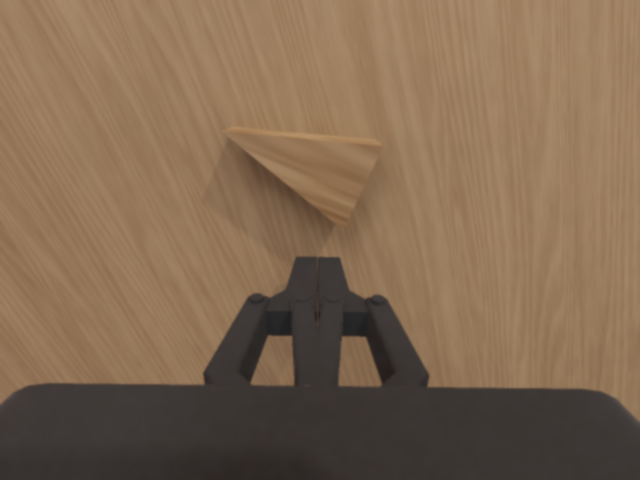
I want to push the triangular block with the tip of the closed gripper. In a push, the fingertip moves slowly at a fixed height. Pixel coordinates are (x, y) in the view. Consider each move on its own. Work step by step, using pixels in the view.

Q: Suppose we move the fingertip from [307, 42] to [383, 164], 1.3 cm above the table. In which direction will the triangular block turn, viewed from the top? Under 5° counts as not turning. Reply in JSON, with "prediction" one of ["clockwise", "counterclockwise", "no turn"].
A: Center of mass: [317, 166]
Looking along the push, its line passes 2.2 cm left of the center of mass.
Pushing on the left turns it clockwise.
Answer: {"prediction": "clockwise"}

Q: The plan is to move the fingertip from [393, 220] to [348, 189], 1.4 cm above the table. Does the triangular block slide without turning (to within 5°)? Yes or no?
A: Center of mass: [317, 166]
The line of the push goes through the center of mass.
That leaves almost no lever to turn it.
Answer: Yes
